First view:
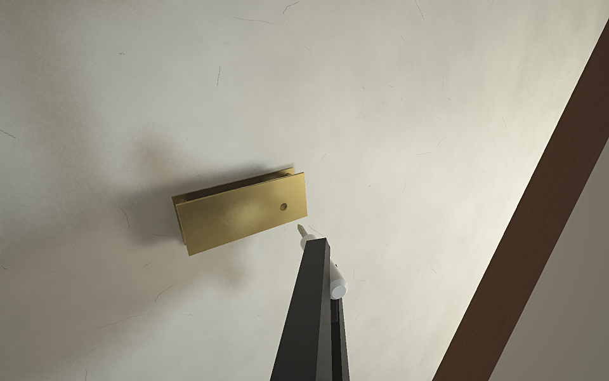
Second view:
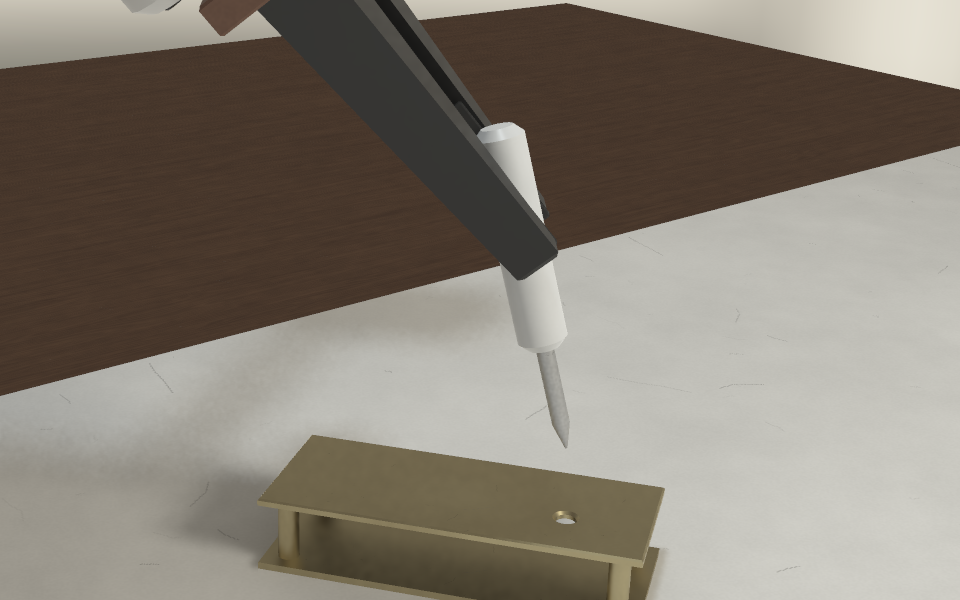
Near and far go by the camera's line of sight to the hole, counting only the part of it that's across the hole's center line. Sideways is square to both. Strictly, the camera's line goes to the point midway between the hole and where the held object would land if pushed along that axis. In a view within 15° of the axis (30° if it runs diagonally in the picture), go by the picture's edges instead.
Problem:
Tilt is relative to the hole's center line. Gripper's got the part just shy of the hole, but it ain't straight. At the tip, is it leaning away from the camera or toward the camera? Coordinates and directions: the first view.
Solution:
Away
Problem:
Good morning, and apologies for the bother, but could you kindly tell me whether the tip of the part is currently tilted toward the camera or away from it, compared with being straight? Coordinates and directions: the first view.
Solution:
Away
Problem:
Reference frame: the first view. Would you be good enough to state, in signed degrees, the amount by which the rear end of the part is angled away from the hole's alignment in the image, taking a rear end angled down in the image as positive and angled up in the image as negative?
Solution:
+11°
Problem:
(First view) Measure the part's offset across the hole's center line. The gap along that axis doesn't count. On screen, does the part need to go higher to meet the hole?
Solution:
Yes
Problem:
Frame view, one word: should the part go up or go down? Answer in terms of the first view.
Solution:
up
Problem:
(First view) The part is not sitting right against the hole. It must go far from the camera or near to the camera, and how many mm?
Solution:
Near to the camera, by 4.3 mm.
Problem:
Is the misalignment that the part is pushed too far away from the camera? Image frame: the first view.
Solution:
Yes
